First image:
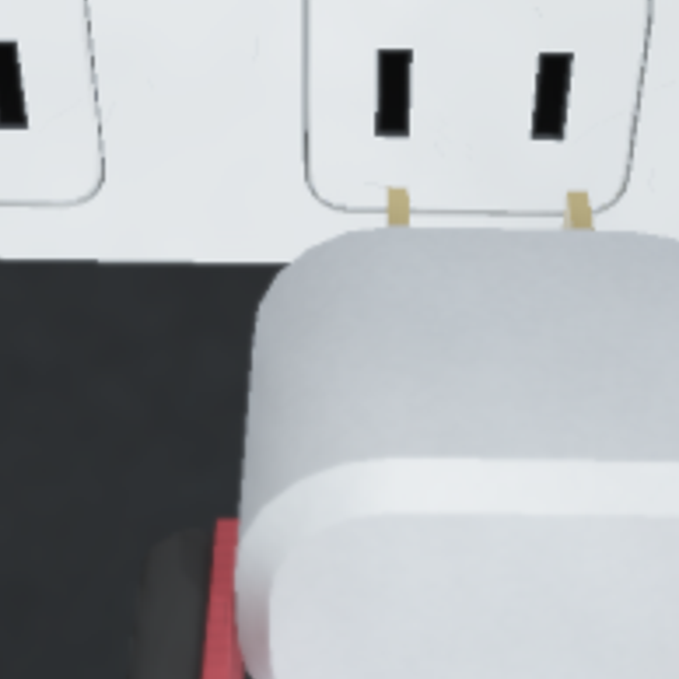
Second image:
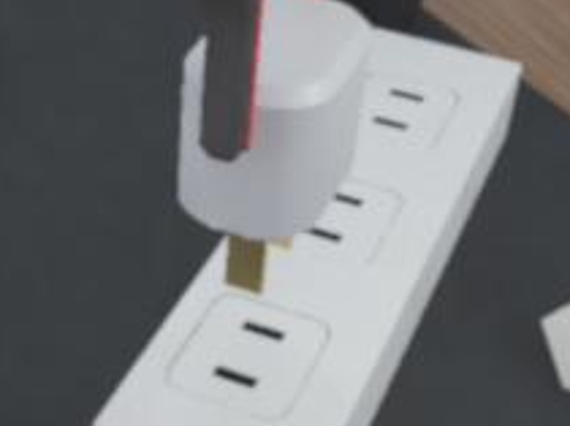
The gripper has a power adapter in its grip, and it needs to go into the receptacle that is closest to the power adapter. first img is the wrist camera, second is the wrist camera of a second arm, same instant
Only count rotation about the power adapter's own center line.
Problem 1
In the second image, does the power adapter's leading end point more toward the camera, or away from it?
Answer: Away
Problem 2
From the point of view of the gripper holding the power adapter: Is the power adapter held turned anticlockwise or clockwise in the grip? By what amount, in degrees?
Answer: Clockwise, 3°
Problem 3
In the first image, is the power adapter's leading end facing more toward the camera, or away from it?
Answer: Away
